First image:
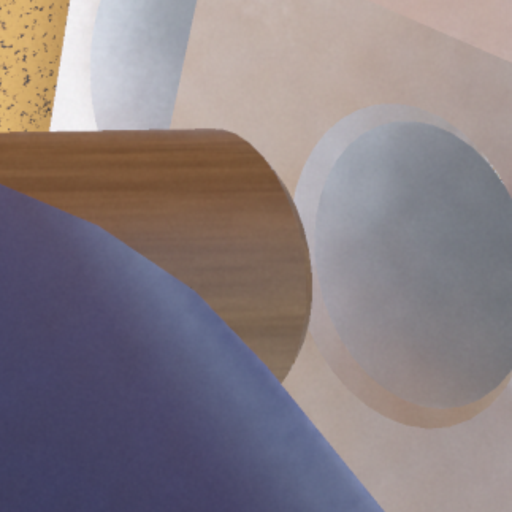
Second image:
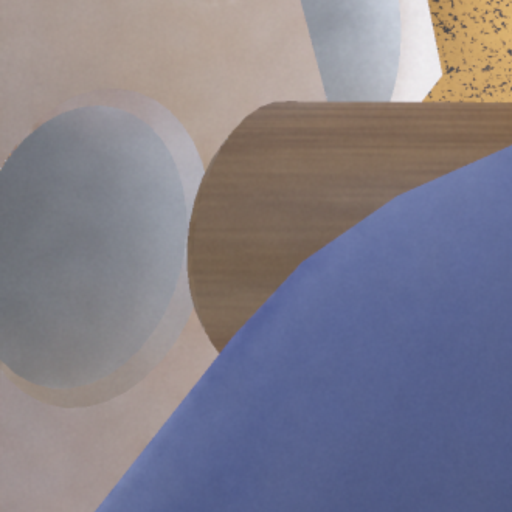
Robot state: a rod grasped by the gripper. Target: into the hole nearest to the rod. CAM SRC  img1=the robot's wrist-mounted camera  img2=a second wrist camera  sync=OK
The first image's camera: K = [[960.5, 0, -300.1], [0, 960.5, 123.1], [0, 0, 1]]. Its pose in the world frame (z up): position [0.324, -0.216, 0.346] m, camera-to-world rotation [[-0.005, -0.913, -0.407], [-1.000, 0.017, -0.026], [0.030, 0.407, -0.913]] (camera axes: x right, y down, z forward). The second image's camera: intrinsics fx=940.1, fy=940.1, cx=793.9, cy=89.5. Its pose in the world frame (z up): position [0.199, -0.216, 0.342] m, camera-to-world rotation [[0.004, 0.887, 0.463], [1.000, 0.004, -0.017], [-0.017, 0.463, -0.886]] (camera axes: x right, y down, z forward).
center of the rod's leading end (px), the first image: (233, 264)
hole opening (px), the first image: (390, 262)
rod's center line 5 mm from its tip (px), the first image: (190, 265)
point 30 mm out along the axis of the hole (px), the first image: (128, 267)
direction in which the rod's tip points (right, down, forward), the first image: [1.00, -0.02, 0.03]
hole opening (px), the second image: (112, 243)
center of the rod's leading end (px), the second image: (264, 235)
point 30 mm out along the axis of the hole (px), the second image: (370, 245)
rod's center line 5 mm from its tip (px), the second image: (307, 235)
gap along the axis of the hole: 17 mm
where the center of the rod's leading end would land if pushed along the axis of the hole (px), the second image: (116, 234)
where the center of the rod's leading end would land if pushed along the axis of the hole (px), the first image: (383, 261)
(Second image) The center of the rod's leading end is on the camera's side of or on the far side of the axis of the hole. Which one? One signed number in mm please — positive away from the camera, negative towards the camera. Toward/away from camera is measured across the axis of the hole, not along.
1
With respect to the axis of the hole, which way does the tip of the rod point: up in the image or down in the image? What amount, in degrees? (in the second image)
0.0°
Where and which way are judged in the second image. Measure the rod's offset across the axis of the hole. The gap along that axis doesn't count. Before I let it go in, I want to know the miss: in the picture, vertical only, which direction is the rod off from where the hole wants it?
Up
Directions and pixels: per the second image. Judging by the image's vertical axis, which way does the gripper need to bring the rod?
Down
